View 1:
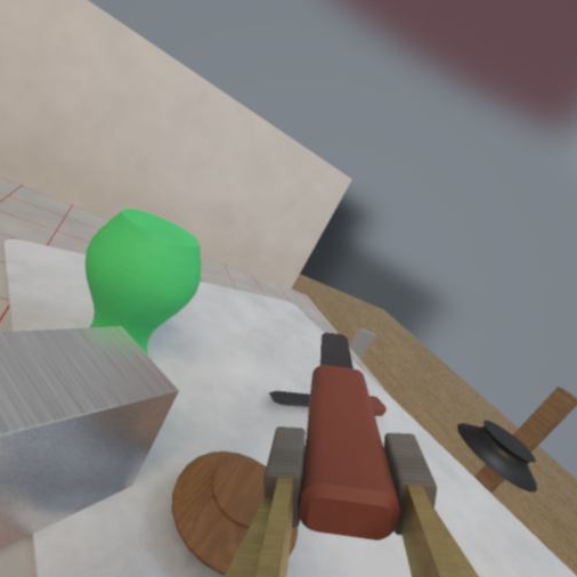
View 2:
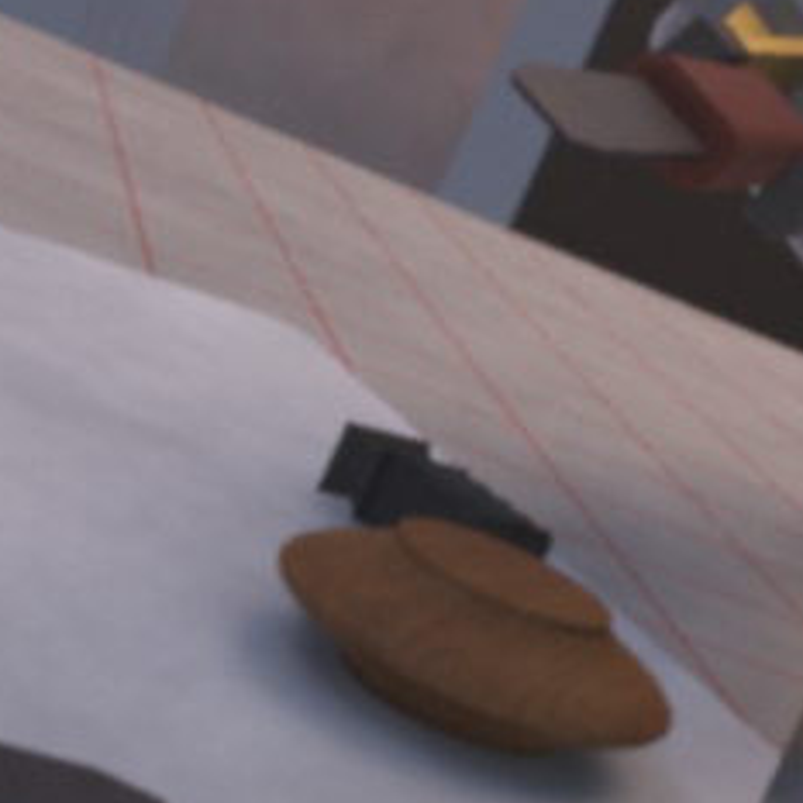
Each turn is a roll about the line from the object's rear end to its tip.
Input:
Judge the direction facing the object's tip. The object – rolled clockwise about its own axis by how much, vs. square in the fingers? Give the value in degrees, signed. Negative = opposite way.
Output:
-5
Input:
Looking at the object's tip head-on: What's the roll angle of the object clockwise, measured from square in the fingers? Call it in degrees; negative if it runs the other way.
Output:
-5
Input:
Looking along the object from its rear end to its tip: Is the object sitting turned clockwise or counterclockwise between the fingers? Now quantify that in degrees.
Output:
Clockwise, 5°
